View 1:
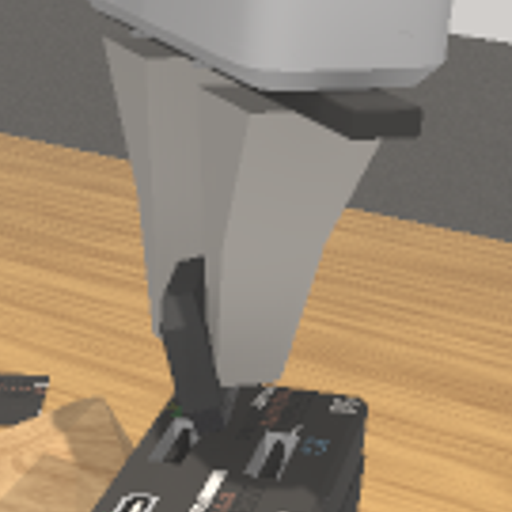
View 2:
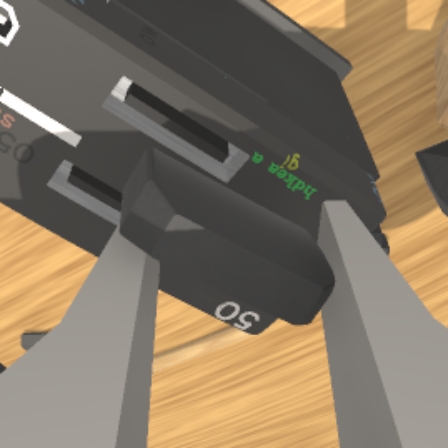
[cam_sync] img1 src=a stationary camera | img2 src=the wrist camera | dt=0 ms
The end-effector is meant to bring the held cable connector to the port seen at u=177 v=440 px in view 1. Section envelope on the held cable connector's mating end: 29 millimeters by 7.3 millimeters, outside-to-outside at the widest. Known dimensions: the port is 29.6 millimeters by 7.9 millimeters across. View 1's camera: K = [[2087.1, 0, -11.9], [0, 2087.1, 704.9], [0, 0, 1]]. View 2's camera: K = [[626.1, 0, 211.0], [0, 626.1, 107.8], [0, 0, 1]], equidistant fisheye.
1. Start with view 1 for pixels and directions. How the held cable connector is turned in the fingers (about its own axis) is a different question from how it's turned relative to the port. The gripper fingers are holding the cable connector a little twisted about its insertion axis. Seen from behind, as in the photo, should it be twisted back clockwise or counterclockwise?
Counterclockwise
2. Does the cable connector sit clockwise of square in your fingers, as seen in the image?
Yes
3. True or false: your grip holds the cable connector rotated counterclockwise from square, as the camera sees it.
False
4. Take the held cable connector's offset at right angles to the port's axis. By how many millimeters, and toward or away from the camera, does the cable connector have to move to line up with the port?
12.2 mm toward the camera.
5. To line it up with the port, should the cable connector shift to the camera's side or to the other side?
the camera's side
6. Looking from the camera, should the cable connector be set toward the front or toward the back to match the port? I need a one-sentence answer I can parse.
It should be set toward the front.
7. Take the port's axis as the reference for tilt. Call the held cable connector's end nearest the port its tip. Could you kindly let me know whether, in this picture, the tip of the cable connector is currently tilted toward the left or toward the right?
The tip is tilted toward the right.
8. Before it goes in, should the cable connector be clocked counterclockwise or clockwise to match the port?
clockwise
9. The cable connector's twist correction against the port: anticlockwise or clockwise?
The twist correction is clockwise.
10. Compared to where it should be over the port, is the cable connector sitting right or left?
right
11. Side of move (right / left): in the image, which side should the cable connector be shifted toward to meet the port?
Left
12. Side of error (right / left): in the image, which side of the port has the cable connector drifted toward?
Right
